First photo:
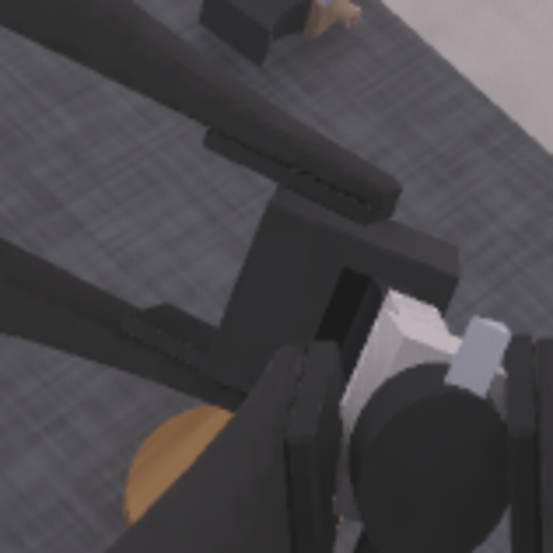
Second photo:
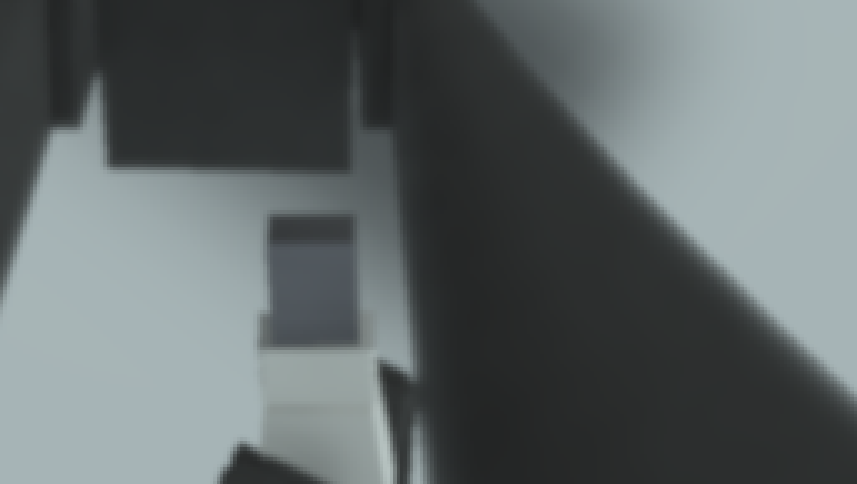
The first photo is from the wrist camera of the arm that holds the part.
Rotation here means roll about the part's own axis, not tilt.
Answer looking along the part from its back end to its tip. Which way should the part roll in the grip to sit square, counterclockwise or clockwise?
counterclockwise
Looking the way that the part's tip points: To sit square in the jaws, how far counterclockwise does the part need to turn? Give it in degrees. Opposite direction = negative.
25
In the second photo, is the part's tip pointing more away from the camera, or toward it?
toward
